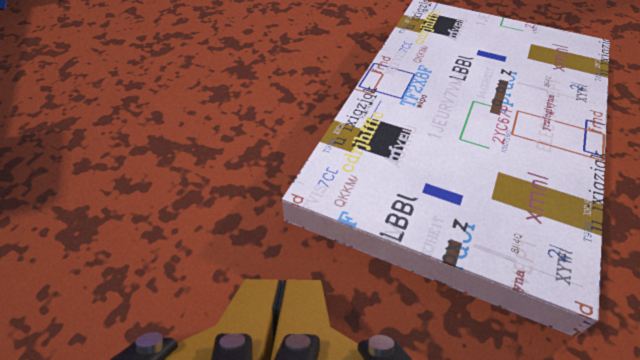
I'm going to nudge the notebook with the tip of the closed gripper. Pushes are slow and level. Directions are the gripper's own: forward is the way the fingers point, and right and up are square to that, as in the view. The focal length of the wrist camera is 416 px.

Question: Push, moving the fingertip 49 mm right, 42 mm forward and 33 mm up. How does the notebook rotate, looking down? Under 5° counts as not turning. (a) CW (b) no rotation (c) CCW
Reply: b
